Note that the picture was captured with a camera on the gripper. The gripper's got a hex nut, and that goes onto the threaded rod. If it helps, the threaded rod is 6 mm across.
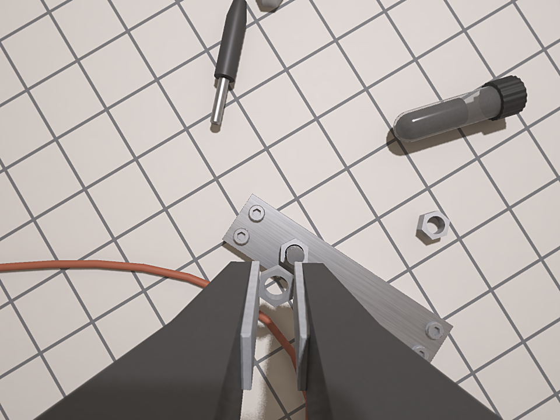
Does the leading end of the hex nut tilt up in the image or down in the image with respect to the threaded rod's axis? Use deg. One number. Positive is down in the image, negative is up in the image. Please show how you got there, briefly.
Leading end at (276, 283)
10 mm back along its center line: (276, 292)
If it were straight, that would be at (276, 289)
The difference has a component of 3.5 px down in the image
At about 3.82 px/mm, that's 3.5 / 3.82 = 0.9 mm
Its tail end leans asin(0.9 / 10) = 5° that way, so its leading end points up in the image
Final answer: -5

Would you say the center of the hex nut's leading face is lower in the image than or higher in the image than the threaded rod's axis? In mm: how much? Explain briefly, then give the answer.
Leading end at (276, 283), threaded rod at (295, 256)
Gap along the axis ≈ 11.5 mm
Pushed straight on, it lands at (276, 277)
Its miss has a component of 20.9 px down in the image
Scale that way ≈ 3.11 px/mm
Offset = 20.9 / 3.11 = 6.7 mm
Final answer: 6.7 mm lower

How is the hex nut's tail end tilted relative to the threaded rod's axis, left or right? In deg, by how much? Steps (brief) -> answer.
Leading end at (276, 283)
10 mm back along its center line: (276, 292)
If it were straight, that would be at (276, 289)
The difference has a component of 0.2 px right
At about 3.79 px/mm, that's 0.2 / 3.79 = 0.1 mm
Its tail end leans asin(0.1 / 10) = 1° that way, so its leading end points left
Final answer: 1° right

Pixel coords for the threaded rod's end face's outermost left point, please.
(286, 256)

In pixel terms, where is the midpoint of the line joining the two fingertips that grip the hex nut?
(276, 283)

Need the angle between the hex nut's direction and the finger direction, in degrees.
17

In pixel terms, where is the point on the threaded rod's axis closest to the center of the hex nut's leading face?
(297, 259)

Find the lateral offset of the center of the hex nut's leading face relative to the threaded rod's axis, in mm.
9.1
